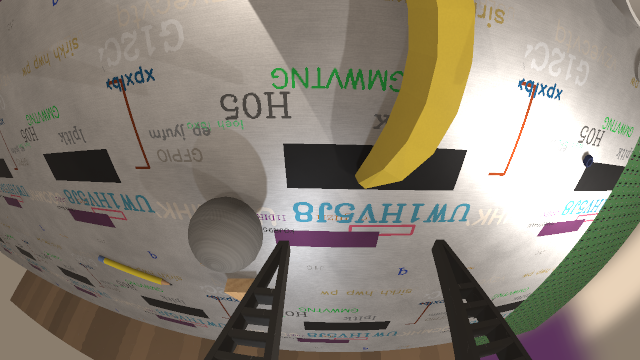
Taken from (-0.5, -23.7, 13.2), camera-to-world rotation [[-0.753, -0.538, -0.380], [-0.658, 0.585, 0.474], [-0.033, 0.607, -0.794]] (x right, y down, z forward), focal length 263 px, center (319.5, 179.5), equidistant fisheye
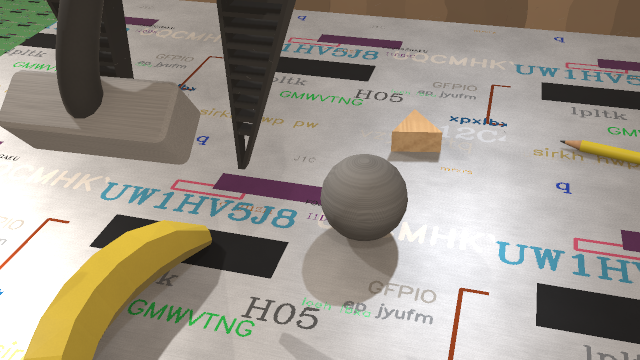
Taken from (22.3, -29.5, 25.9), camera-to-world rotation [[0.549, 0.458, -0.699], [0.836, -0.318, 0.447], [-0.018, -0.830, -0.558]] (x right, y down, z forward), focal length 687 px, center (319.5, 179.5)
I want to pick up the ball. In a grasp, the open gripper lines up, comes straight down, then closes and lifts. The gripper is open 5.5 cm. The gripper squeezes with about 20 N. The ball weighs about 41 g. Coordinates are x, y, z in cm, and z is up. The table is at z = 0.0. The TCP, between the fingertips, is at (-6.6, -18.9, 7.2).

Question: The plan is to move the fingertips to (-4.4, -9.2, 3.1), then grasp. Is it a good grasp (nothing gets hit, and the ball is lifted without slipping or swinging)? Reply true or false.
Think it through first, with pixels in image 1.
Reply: Open fingertips: (190, 243) and (264, 250)
Their height above the table: 3.1 cm
Way in: clear.
The fingers overlap it by 2.0 cm from their tips.
Width at the pads: 4.8 cm
Once gripped, the pads press on it about 15° from head-on.
Weight: about 41 g
Center of mass: (225, 234), 0.6 cm horizontally from the middle of where it's gripped
The pads can hold that.
Answer: true

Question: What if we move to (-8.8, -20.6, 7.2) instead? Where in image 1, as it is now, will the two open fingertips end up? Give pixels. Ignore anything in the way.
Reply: (364, 249) and (489, 243)

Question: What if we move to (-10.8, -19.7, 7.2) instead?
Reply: (378, 278) and (485, 269)
